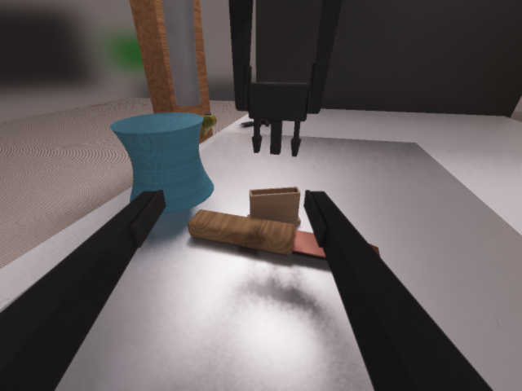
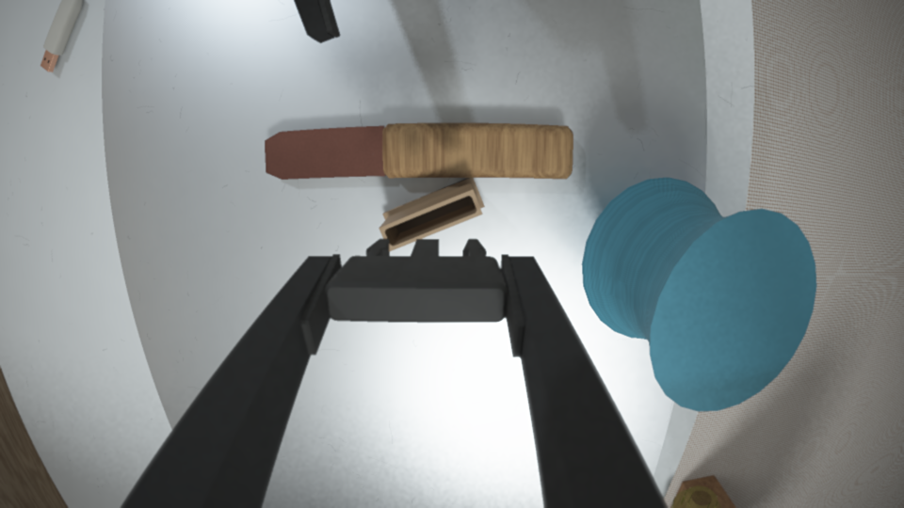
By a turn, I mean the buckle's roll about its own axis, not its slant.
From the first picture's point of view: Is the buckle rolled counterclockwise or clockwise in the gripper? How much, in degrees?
0 degrees
